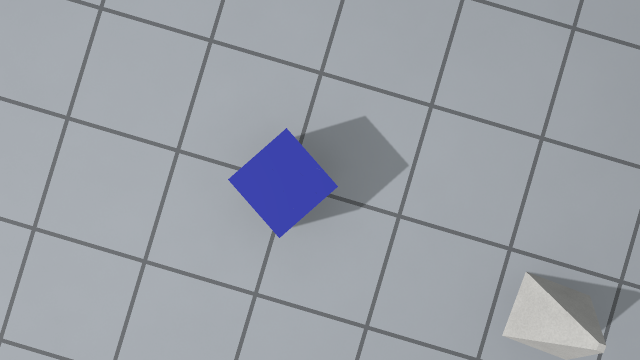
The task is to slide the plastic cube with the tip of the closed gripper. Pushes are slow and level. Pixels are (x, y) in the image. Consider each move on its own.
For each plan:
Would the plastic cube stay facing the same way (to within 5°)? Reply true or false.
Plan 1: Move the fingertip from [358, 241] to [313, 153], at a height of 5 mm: false
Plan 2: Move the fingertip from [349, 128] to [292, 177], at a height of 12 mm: true
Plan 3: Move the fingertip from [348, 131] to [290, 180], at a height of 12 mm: true
